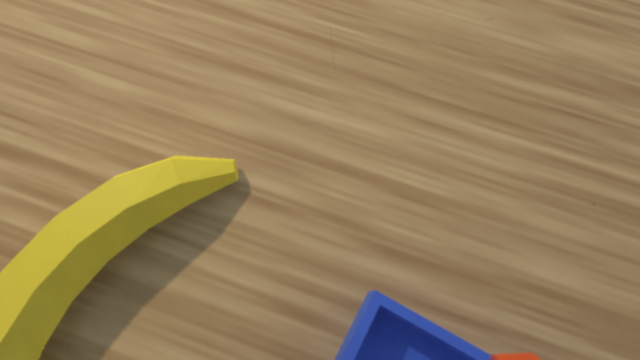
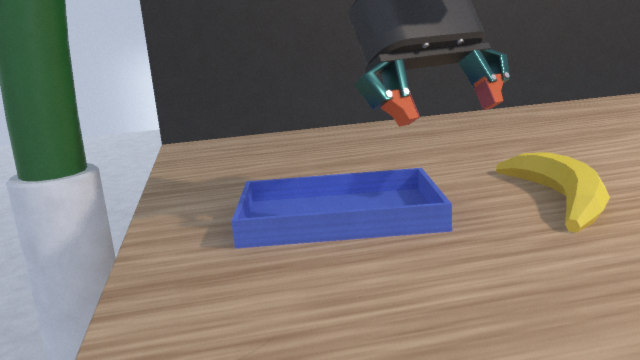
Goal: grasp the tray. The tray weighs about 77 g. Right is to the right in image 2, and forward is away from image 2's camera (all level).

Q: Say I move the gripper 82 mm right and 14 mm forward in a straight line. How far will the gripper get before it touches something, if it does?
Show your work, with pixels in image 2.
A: Path of the gripper's tip: (453, 113) to (557, 102)
Height above the table: 80 mm to 80 mm
Nothing is in the way.
Answer: All the way
